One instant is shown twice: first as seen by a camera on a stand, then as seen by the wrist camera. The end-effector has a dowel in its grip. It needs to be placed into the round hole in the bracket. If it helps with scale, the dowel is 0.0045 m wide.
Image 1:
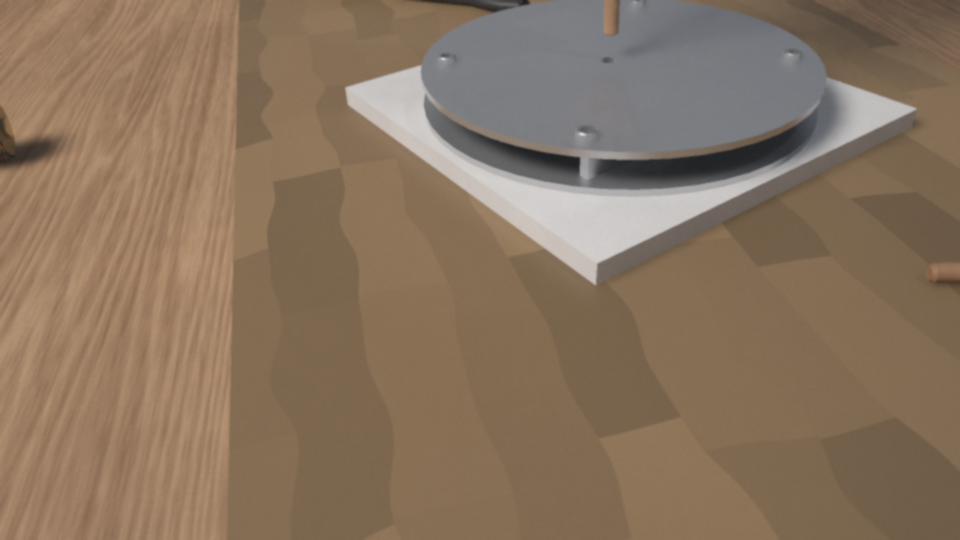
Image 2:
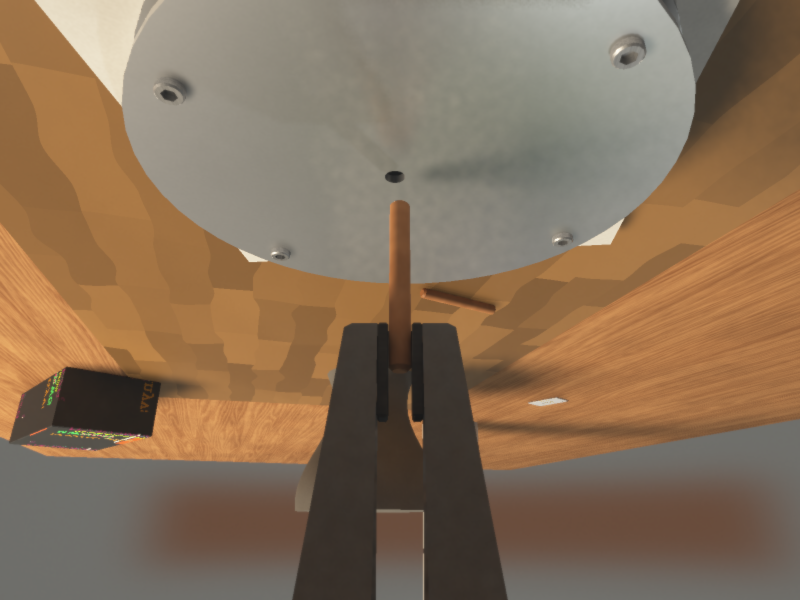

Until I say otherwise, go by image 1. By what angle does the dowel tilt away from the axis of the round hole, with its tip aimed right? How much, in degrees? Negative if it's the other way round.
2

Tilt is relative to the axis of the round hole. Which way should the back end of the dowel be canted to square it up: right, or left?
It should be canted right.

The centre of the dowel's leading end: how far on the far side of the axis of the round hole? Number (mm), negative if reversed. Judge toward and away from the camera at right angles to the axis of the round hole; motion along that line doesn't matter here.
1.0

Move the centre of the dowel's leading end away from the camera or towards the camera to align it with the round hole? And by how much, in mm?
1.0 mm towards

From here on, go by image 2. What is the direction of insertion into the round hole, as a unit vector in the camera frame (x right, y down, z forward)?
[0.00, -0.92, 0.38]

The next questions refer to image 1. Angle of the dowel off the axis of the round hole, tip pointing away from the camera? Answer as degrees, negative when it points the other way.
-3

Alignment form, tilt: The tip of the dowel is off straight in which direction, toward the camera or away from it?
The tip is off straight by 3° toward the camera.

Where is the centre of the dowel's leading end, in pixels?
(611, 34)

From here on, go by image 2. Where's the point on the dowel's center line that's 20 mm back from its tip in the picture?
(399, 282)

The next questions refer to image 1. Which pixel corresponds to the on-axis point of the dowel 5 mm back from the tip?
(611, 17)

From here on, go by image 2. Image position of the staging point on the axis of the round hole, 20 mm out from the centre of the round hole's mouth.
(394, 254)

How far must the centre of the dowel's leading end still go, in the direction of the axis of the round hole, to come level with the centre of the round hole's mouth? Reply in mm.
7.5 mm

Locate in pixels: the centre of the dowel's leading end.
(399, 203)

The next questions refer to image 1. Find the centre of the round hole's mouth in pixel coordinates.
(607, 60)

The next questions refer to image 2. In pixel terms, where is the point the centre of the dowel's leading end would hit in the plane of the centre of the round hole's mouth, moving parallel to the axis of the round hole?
(399, 175)

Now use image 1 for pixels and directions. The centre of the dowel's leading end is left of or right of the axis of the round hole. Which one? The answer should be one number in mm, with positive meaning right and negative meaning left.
0.6

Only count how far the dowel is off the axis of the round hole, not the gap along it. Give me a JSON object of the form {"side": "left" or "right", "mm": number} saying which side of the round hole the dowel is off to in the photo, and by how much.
{"side": "right", "mm": 0.6}

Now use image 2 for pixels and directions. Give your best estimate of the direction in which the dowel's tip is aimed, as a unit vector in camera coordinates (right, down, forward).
[0.00, -0.90, 0.44]

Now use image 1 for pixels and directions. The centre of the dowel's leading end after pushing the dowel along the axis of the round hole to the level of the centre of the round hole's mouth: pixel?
(609, 58)

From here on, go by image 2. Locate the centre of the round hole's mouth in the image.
(395, 177)

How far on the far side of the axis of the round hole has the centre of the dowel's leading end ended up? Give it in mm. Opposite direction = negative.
-0.4
